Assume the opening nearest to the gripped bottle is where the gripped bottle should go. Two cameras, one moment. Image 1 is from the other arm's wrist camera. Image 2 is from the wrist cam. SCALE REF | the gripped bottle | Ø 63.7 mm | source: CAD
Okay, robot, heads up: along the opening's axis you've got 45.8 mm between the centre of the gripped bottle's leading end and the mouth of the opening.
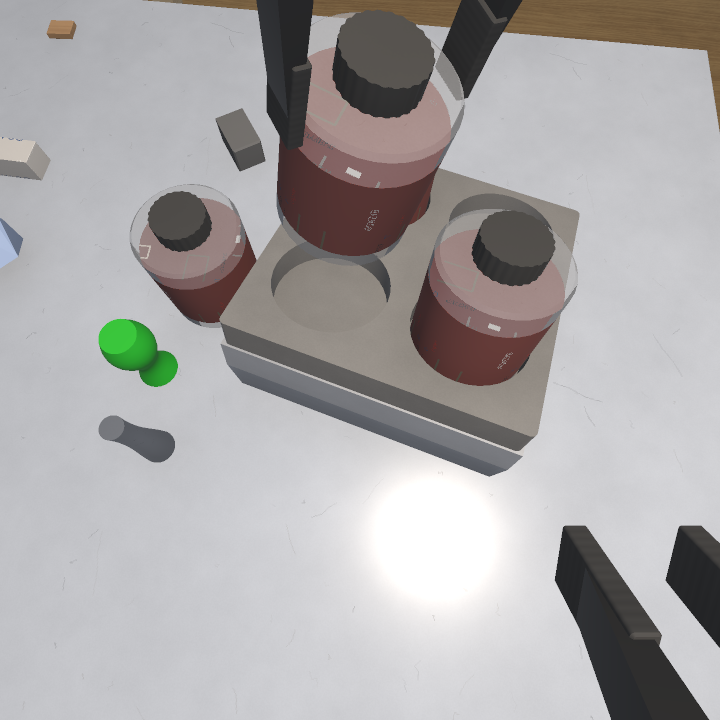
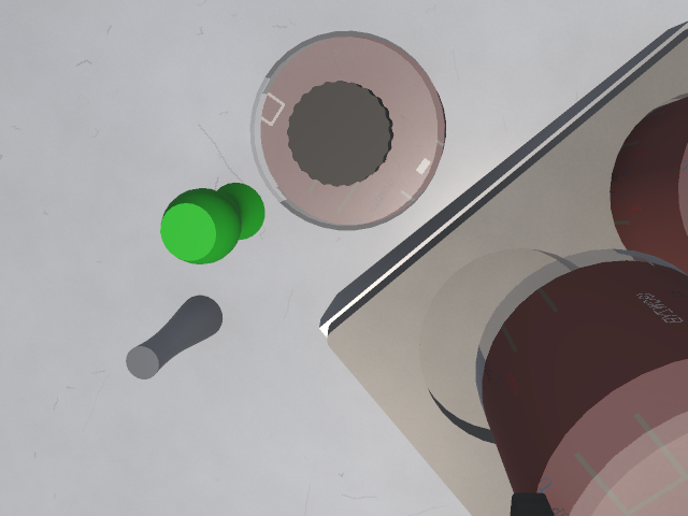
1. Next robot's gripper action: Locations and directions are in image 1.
Swing the gripped bottle's rear end 7° left and 13° away from the camera, pivoting on its leading end. Move the gripped bottle 3.9 mm left and 8.8 mm towards the camera. Then slide it straight in.
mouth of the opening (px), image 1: (331, 282)
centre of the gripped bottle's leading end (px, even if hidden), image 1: (342, 208)
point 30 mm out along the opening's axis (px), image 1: (333, 244)
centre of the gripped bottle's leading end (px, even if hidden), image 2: (594, 361)
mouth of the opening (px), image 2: (519, 348)
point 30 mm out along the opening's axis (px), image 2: (546, 368)
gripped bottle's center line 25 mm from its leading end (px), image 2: (631, 410)
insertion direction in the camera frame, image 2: [-0.01, -0.06, 1.00]
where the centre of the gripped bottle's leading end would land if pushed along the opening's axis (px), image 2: (543, 331)
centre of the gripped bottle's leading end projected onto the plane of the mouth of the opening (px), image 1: (339, 270)
